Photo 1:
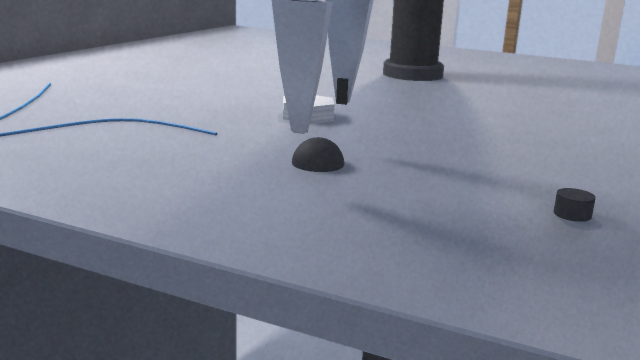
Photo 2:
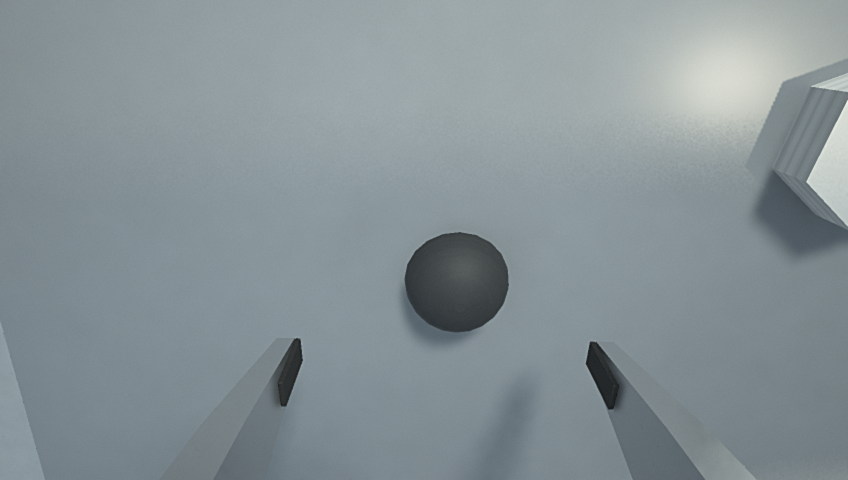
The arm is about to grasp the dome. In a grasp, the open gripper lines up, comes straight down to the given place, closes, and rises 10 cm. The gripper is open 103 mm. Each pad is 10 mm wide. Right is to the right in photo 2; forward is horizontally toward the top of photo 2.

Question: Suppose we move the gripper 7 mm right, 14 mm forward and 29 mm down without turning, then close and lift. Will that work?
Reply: No.

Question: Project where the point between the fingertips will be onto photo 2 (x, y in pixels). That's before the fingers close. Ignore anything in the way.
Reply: (460, 277)

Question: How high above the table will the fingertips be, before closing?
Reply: 15 mm

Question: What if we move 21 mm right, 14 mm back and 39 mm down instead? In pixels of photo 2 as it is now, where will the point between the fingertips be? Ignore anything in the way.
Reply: (488, 321)

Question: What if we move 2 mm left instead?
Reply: (438, 350)
